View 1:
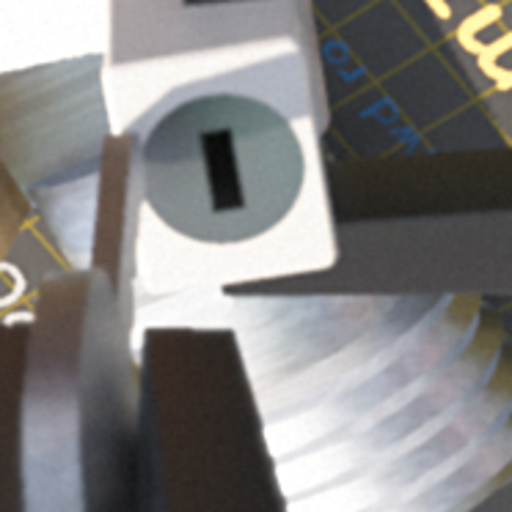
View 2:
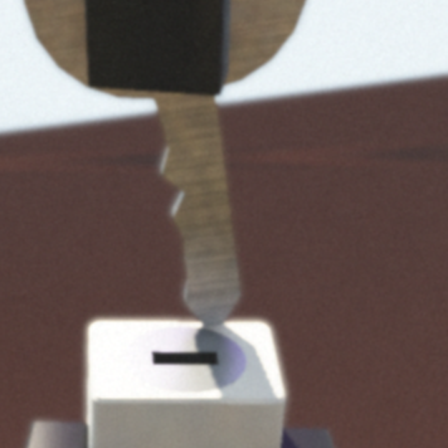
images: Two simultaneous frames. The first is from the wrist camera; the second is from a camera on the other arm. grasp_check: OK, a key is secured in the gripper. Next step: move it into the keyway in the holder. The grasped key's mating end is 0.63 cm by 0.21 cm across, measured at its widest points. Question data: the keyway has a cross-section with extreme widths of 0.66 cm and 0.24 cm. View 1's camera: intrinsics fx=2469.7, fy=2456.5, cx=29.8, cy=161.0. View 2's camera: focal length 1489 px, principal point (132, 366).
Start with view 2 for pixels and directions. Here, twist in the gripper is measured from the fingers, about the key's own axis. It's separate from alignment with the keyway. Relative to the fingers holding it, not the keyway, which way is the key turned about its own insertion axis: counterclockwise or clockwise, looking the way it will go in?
Counterclockwise

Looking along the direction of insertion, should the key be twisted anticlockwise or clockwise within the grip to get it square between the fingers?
clockwise

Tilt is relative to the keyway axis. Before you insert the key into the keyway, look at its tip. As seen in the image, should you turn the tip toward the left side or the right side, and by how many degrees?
The left side, 11 degrees

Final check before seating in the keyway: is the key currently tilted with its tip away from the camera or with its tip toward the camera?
It is tilted with its tip 4° toward the camera.

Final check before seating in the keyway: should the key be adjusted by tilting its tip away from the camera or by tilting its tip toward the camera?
It should be adjusted by tilting its tip 4° away from the camera.

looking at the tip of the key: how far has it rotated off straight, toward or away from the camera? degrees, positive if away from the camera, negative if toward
-4°

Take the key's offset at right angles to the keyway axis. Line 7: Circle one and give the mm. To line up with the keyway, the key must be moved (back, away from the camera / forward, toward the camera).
Forward, toward the camera, 7 mm

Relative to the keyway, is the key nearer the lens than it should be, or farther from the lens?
Farther

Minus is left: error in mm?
3 mm

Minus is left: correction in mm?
-3 mm
